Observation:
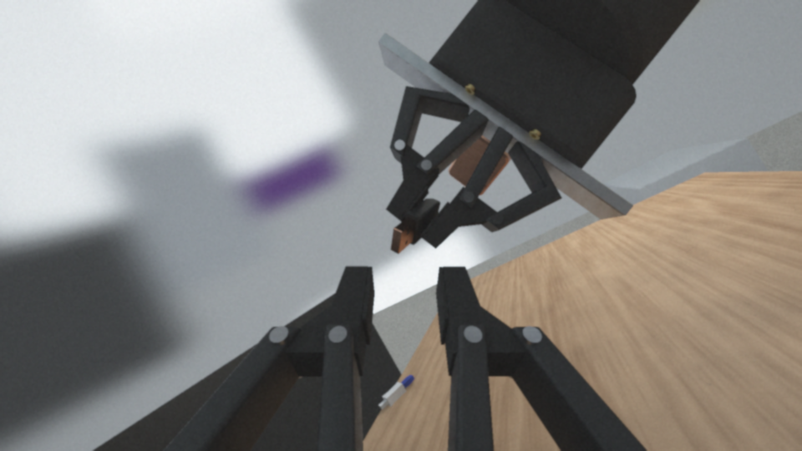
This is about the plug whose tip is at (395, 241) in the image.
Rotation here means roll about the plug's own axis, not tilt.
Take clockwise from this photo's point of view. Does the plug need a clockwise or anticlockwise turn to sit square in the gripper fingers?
clockwise
